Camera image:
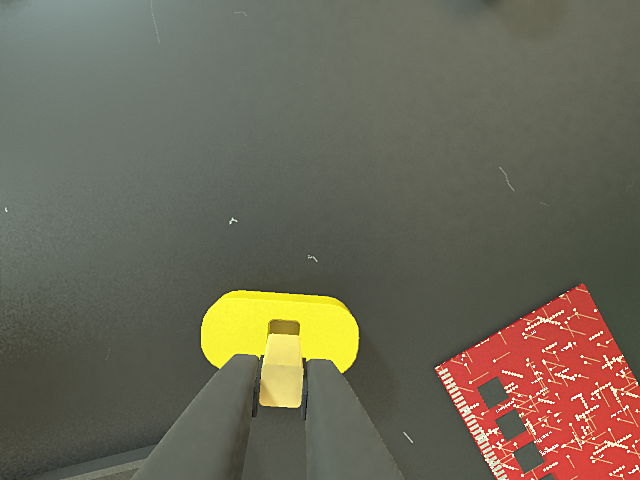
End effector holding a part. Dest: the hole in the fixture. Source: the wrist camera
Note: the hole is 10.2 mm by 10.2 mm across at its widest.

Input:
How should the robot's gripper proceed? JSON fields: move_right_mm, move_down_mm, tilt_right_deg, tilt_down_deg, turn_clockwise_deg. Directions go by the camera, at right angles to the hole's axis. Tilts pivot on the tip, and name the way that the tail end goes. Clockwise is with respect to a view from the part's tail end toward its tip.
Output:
{"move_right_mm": -0.2, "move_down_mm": 0.0, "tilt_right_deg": 0, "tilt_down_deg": 0, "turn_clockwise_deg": 0}
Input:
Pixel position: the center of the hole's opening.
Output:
(284, 336)
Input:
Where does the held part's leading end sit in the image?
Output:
(283, 350)
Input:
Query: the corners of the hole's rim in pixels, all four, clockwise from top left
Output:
(269, 319), (300, 322), (298, 352), (267, 350)
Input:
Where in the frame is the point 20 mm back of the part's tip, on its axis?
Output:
(282, 367)
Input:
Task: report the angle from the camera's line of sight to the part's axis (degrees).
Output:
12
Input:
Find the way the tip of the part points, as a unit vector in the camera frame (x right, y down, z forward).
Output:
[-0.05, -0.03, 1.00]
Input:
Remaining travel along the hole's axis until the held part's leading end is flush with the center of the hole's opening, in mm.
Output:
Hard to tell when looking along the axis: probably 19 to 39 mm. A look from the side would help.
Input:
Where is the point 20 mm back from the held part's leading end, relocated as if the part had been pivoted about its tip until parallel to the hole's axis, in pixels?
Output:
(282, 367)
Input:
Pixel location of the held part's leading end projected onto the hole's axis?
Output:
(282, 350)
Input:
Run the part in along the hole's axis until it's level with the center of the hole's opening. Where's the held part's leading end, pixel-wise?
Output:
(284, 336)
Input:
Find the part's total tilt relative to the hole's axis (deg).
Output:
0
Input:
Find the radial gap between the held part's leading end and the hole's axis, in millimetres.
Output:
0.2
